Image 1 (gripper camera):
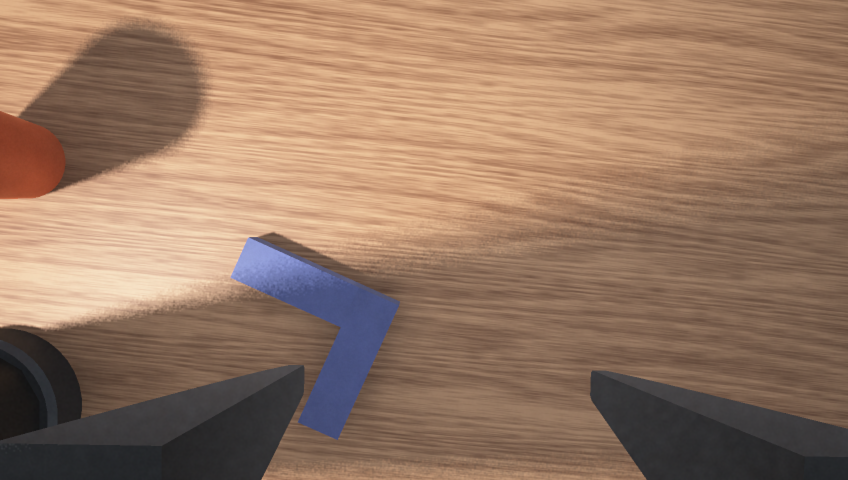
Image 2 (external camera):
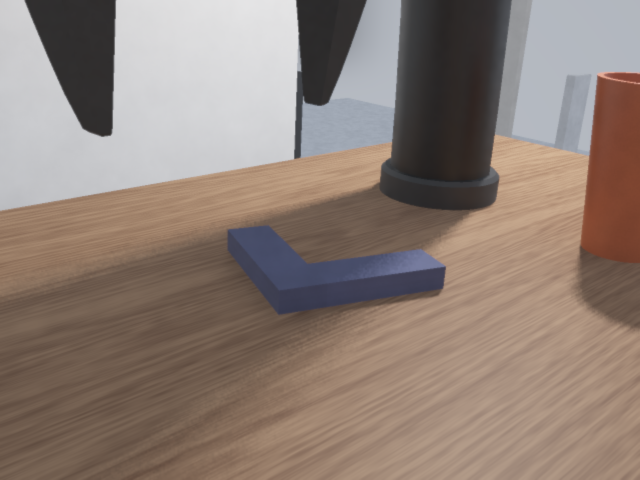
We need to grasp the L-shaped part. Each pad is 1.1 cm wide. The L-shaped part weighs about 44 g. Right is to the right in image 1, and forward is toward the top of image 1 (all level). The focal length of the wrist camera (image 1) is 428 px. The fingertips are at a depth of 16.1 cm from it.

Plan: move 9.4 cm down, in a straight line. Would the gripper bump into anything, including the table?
Yes

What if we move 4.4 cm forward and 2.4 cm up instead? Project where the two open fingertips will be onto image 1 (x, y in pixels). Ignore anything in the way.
(282, 269) and (621, 276)

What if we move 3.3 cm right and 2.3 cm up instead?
(386, 404) and (718, 409)

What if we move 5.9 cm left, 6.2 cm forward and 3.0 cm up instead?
(79, 211) and (439, 218)
